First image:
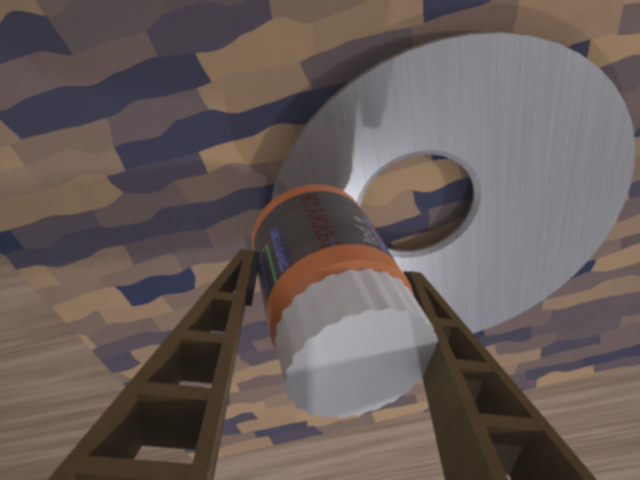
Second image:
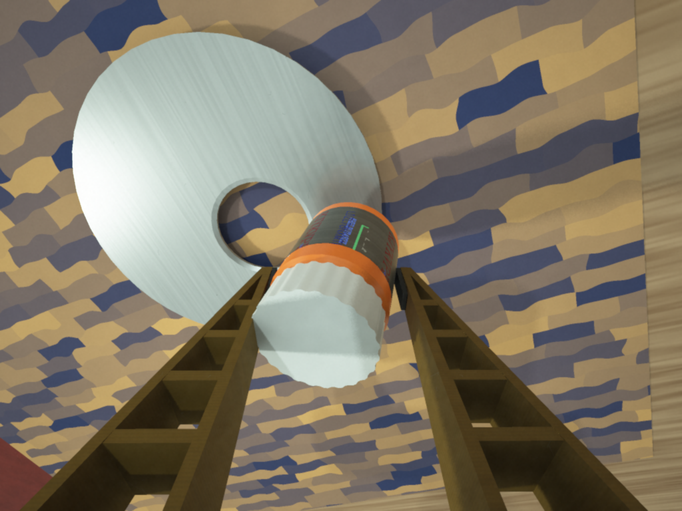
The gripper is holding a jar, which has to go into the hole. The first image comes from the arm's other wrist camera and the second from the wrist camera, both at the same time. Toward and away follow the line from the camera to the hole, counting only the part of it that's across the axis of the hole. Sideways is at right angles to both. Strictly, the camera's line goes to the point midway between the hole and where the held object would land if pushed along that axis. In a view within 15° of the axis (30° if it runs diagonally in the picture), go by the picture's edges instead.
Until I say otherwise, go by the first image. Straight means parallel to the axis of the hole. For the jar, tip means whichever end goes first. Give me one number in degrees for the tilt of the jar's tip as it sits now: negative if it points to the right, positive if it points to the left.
+9.2°

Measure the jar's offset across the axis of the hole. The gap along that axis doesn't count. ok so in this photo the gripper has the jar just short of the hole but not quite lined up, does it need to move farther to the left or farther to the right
farther to the right

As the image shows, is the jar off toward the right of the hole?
No

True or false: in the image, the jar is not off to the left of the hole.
False

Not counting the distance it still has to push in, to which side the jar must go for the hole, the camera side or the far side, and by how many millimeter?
To the far side, 16.4 mm.

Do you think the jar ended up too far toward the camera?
Yes
